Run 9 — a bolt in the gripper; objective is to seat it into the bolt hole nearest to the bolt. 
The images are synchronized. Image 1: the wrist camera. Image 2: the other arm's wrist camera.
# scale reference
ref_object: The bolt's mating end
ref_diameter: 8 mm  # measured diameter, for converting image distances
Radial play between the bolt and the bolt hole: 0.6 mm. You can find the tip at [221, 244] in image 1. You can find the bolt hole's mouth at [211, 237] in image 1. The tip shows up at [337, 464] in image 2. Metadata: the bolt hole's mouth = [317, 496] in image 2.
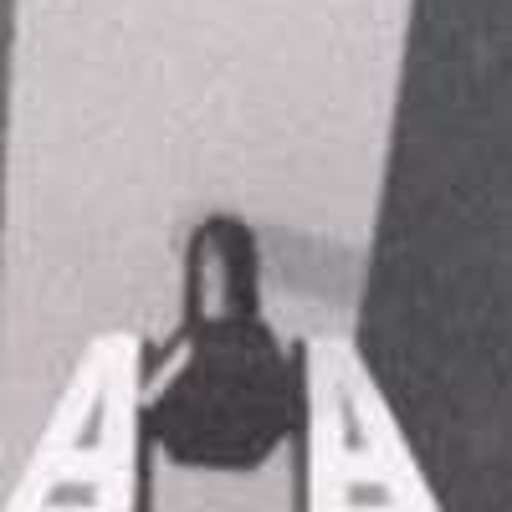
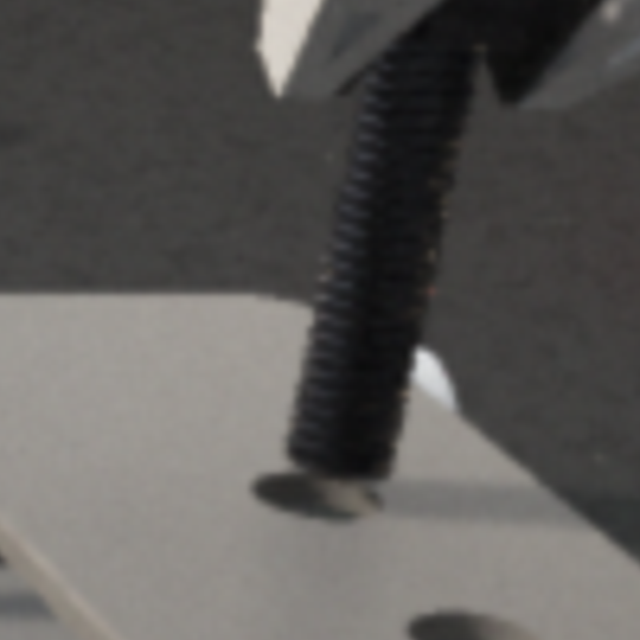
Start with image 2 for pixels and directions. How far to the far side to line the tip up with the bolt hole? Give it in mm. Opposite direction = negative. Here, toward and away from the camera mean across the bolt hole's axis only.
-0.7
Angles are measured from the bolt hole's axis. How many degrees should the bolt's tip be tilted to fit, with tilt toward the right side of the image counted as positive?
3°
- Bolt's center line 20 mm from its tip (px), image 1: [221, 322]
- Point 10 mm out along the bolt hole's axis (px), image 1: [204, 270]
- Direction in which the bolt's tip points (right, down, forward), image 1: [0.02, -0.41, 0.91]
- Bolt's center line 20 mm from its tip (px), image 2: [396, 187]
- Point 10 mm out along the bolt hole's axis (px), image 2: [337, 358]
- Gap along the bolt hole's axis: 2.2 mm
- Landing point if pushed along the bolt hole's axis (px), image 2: [333, 494]
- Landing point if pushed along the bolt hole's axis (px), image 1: [223, 237]
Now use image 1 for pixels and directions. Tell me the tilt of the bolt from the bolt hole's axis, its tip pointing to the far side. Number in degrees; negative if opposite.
0
